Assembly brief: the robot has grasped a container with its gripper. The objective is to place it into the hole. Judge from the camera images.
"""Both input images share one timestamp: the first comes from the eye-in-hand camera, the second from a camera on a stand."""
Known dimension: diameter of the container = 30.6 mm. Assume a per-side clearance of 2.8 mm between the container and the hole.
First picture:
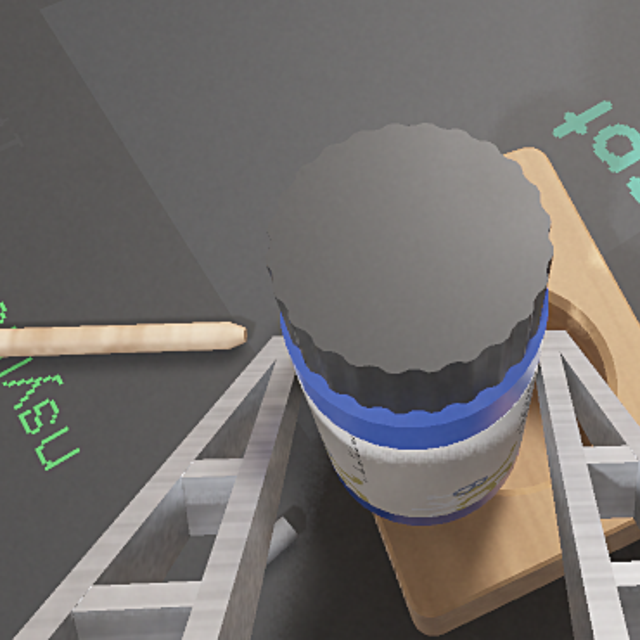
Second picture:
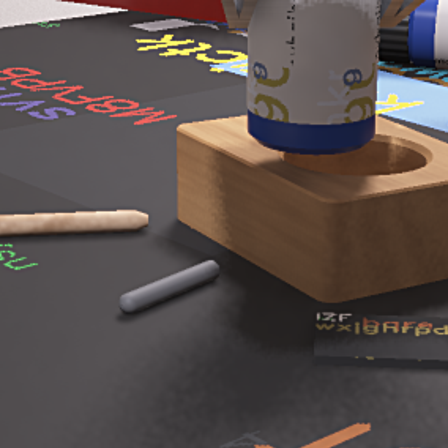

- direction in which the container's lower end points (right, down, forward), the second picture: [-0.05, 0.91, 0.41]
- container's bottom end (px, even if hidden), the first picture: [426, 430]
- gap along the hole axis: 7 mm
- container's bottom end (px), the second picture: [311, 139]
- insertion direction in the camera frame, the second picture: [-0.05, 0.91, 0.41]
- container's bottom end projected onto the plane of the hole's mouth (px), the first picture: [427, 443]
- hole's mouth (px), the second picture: [355, 152]
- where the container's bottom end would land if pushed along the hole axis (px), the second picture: [310, 166]
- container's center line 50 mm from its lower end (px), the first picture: [416, 297]
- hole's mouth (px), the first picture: [505, 382]
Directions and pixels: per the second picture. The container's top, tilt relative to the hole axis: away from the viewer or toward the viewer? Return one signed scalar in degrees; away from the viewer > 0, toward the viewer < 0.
0
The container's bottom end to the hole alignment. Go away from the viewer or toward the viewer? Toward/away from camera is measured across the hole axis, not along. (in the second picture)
away
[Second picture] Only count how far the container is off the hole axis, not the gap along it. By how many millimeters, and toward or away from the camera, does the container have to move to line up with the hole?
13 mm away from the camera.
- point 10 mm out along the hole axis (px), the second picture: [356, 113]
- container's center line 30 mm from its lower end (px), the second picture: [314, 13]
